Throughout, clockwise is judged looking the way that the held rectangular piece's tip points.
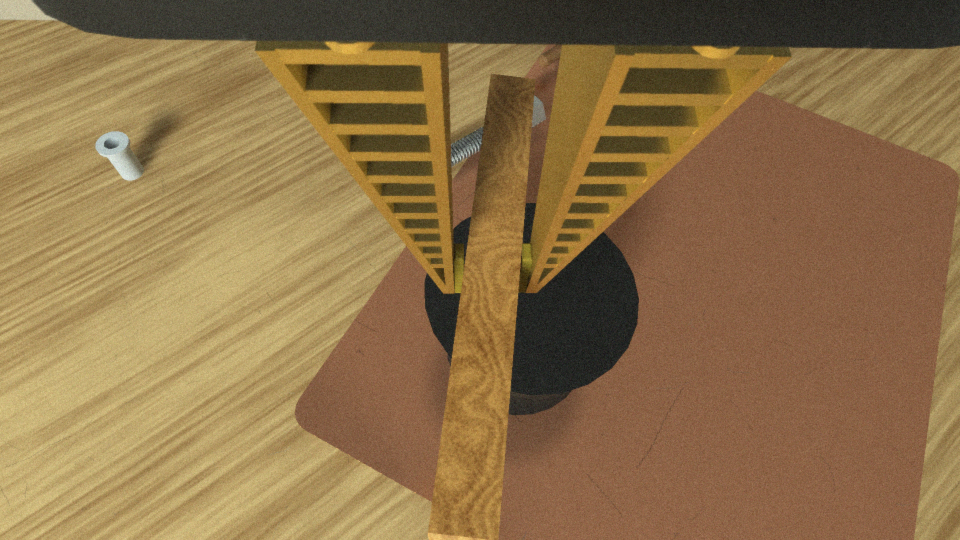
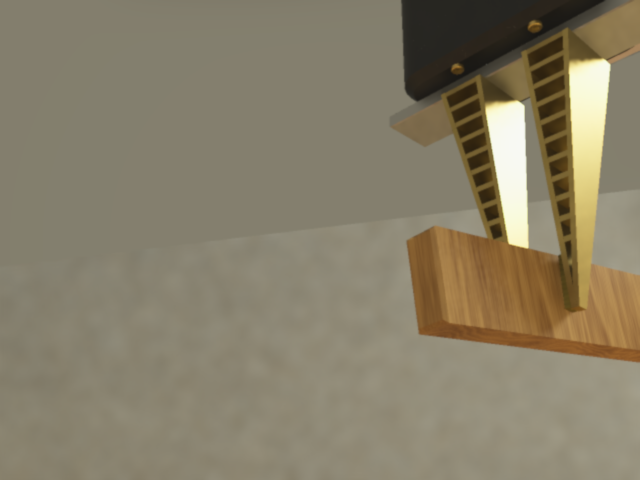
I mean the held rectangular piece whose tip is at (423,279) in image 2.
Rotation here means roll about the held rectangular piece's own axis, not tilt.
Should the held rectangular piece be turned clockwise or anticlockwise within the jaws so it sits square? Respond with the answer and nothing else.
Anticlockwise

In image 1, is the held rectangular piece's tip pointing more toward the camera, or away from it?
Away
